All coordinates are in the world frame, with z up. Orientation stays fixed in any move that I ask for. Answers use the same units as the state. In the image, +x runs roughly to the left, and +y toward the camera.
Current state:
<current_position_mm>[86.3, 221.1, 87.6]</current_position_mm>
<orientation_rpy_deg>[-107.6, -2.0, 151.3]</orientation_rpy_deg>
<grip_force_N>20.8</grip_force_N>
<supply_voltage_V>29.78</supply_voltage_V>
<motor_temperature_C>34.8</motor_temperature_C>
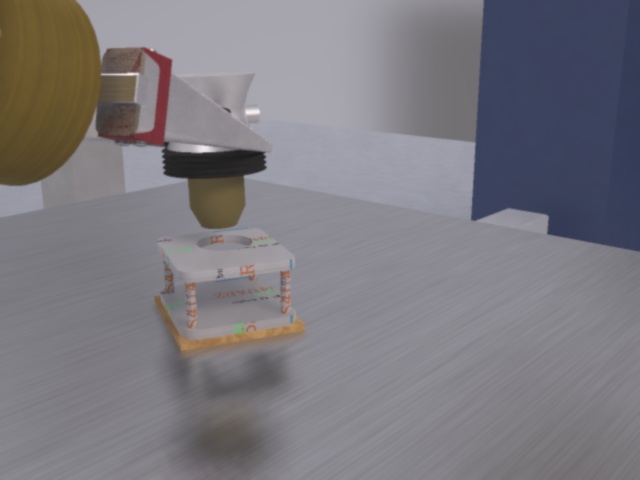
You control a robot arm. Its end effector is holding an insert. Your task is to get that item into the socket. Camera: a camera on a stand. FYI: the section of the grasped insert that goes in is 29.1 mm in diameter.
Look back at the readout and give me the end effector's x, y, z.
[86.3, 221.1, 87.6]
